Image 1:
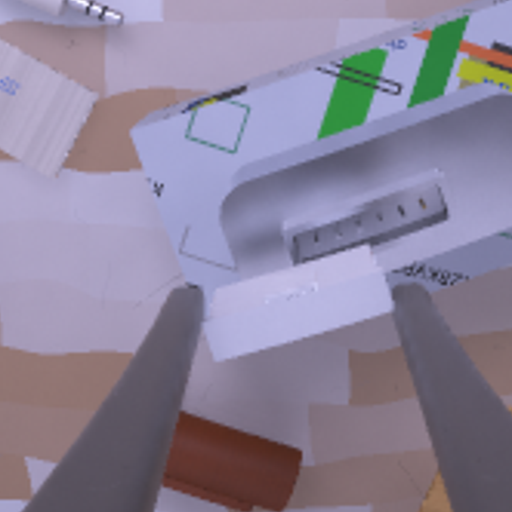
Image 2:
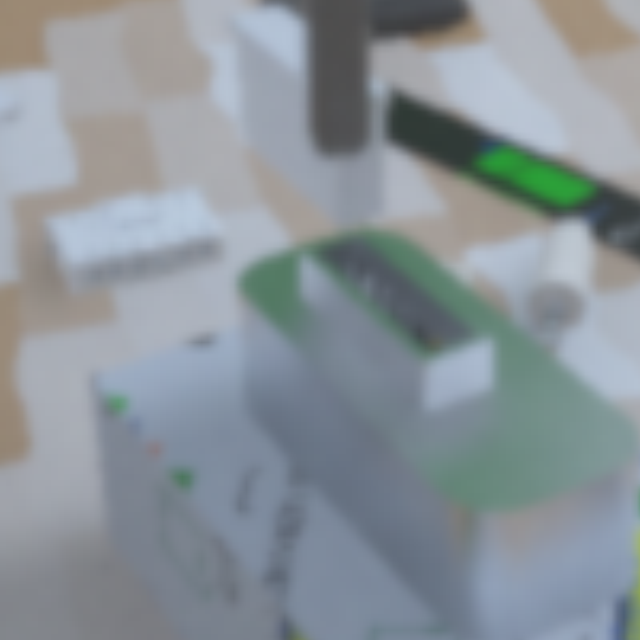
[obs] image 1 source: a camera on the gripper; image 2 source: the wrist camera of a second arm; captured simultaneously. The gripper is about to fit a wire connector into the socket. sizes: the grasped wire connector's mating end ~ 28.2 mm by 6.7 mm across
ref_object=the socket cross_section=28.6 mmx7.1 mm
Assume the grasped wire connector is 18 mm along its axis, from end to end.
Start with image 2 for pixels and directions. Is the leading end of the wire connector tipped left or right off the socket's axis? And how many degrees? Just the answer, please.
0.0°
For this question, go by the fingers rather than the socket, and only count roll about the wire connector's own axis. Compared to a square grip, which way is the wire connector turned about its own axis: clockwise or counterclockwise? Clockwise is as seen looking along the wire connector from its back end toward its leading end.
Counterclockwise
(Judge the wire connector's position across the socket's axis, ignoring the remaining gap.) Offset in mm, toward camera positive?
-12 mm
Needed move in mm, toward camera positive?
12 mm
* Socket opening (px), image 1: (371, 228)
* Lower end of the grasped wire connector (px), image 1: (297, 283)
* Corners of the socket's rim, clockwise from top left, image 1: (291, 235), (439, 184), (450, 219), (304, 269)
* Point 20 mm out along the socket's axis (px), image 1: (381, 258)
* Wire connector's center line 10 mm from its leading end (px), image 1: (297, 302)
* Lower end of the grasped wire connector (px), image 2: (311, 176)
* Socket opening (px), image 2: (392, 291)
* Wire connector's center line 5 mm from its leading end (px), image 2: (310, 142)
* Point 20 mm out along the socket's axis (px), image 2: (388, 149)
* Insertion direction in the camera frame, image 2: [0.00, 0.89, 0.46]
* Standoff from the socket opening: 10 mm
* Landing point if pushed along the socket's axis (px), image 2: (315, 244)
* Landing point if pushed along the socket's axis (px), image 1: (297, 267)
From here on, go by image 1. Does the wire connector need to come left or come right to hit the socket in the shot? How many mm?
Right, 15 mm
